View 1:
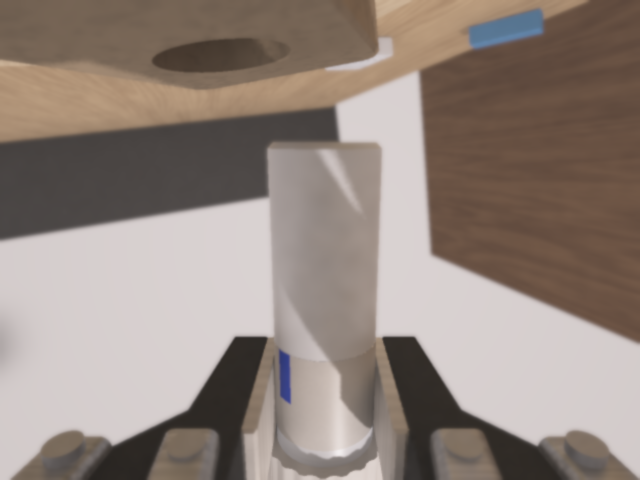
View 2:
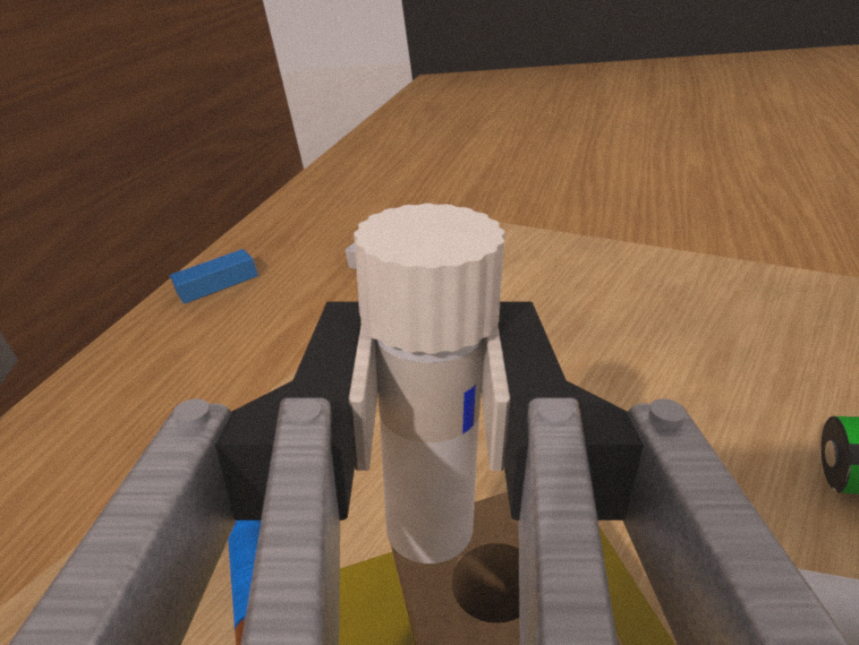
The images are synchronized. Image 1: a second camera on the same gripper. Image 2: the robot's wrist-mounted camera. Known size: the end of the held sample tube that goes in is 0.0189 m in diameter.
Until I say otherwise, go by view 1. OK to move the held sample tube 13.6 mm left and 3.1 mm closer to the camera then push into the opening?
Not yet. Swing the held sample tube's back end 7 degrees right, pivoting on its tip. Then make that move, and push it straight in.
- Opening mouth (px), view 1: (223, 57)
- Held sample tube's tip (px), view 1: (324, 142)
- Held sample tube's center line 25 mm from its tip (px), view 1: (324, 284)
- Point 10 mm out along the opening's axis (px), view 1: (236, 128)
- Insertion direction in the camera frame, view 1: [-0.13, -0.96, -0.24]
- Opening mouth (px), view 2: (495, 580)
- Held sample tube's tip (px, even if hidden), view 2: (429, 528)
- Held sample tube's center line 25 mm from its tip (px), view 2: (429, 445)
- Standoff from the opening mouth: 13.8 mm
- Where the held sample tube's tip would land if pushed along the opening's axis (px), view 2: (437, 567)
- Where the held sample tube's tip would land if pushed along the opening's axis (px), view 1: (313, 52)
